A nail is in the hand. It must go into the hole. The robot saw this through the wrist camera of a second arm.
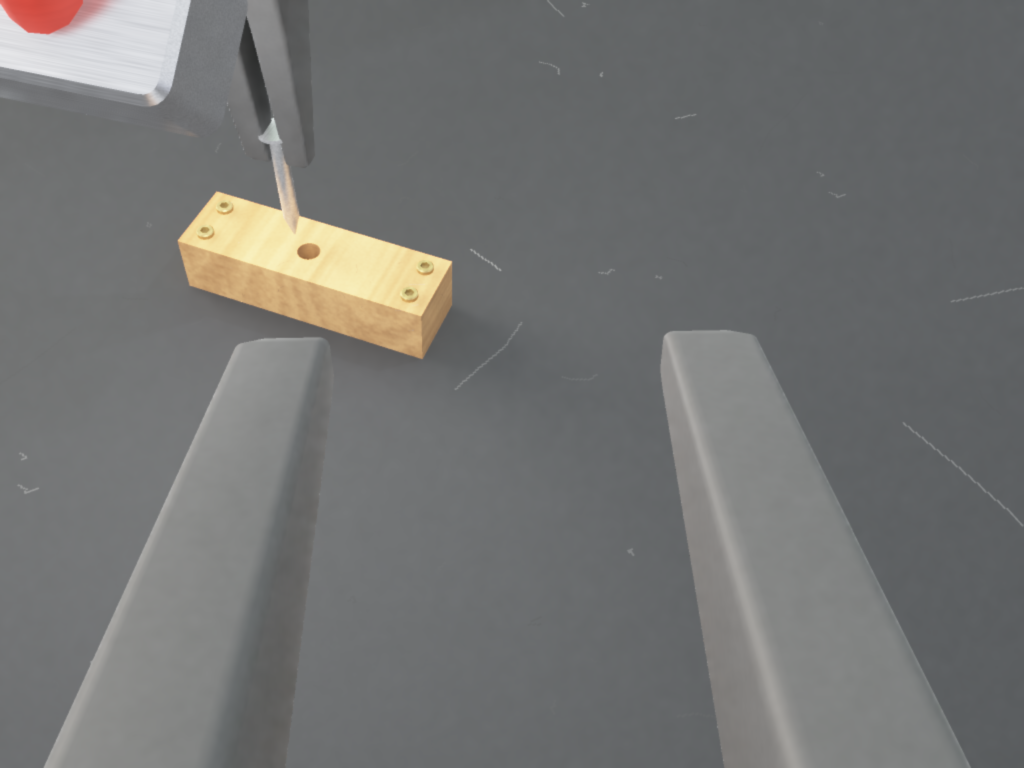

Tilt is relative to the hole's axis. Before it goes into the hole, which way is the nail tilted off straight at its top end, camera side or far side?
Far side

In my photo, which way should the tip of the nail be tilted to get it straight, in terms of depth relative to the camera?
Away from the camera

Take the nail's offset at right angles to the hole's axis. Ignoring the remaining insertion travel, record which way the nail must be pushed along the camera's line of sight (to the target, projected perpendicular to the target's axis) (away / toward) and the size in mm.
Toward, 6 mm

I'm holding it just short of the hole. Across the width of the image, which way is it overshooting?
To the left.

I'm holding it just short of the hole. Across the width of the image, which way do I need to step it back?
To the right.

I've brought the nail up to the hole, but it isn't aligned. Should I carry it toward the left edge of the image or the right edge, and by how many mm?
The right edge, 3 mm
